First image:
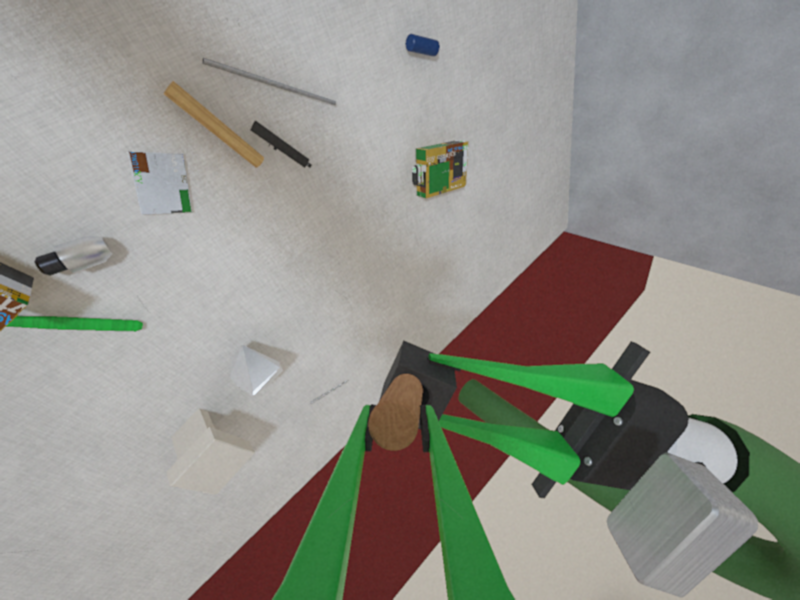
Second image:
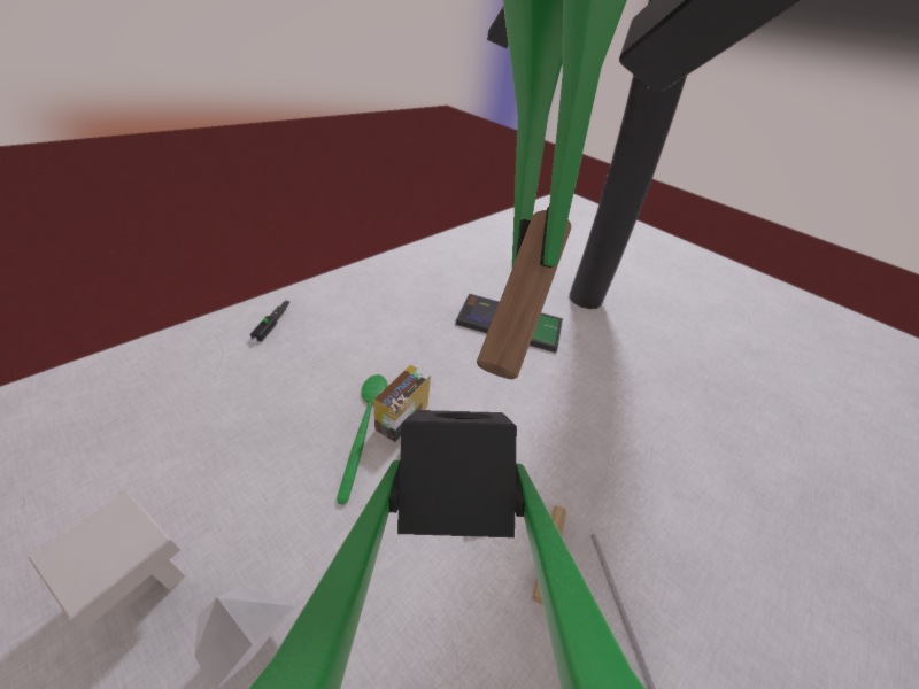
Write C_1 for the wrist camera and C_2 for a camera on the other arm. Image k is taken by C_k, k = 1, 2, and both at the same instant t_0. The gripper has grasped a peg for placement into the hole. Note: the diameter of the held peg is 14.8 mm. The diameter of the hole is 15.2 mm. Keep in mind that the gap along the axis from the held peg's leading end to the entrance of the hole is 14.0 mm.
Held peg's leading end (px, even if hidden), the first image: (406, 389)
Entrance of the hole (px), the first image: (414, 397)
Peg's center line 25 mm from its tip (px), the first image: (402, 401)
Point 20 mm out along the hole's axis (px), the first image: (412, 421)
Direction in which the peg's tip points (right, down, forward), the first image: [0.09, 0.08, 0.99]
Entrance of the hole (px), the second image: (463, 415)
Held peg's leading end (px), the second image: (495, 371)
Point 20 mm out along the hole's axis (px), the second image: (465, 351)
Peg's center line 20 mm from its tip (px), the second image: (515, 318)
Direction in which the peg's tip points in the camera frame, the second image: [-0.36, 0.91, -0.20]
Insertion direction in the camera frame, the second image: [-0.03, 1.00, -0.07]
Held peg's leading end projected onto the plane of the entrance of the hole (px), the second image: (495, 414)
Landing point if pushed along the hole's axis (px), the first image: (408, 375)
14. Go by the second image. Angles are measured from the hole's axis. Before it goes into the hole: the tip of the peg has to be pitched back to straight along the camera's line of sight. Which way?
Away from the lens
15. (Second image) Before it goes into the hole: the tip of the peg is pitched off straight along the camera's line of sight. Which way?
Toward the lens
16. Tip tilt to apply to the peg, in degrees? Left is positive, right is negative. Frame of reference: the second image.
-19.2°
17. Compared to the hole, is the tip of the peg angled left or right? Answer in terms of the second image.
Left.
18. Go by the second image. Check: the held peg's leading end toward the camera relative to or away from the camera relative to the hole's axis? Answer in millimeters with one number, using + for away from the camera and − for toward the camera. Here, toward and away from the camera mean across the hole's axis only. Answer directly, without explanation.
8.5
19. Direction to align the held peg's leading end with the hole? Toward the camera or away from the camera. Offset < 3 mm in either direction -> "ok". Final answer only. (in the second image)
Toward
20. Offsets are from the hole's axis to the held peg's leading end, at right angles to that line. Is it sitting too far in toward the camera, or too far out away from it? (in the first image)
Too far in toward the camera
